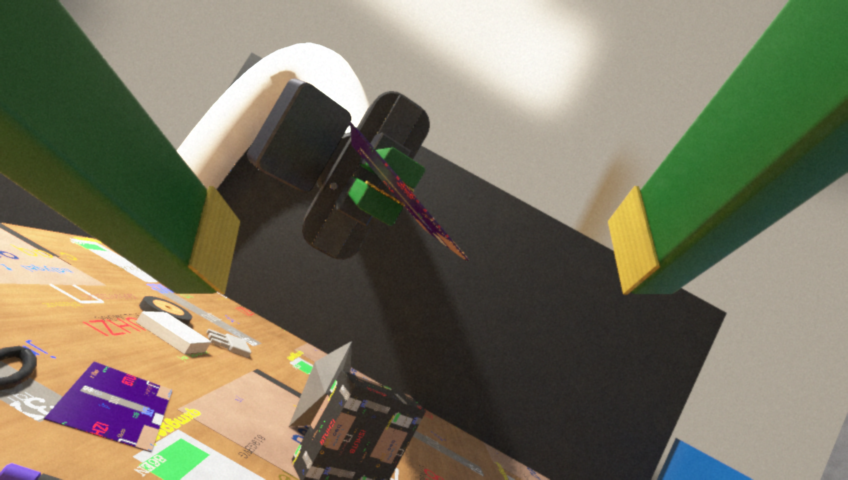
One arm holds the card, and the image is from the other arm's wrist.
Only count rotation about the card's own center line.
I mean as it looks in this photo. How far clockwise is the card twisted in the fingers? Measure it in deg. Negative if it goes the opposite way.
18
